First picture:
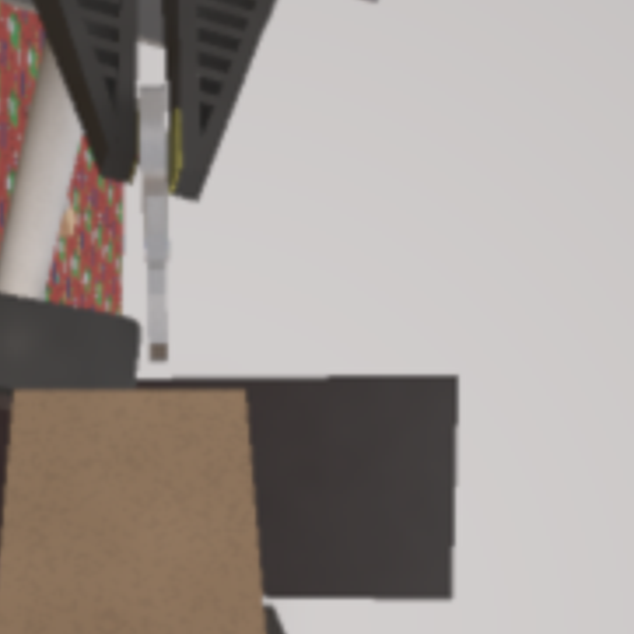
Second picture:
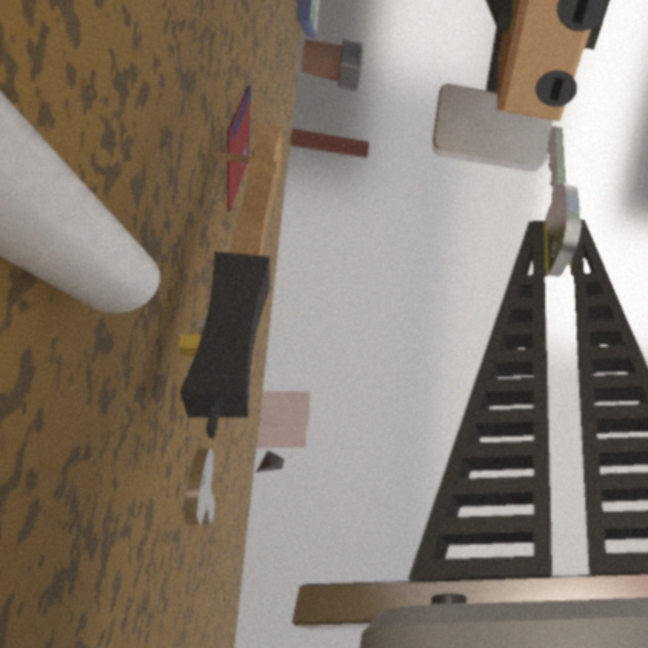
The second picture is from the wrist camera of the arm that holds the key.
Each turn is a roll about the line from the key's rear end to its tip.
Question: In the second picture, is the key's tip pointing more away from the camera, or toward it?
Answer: away
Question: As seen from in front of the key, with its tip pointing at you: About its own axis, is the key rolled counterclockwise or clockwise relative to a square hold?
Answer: counterclockwise
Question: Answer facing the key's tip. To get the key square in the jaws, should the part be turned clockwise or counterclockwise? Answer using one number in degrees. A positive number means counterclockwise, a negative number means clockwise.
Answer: -19
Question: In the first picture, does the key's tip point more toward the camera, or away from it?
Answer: toward
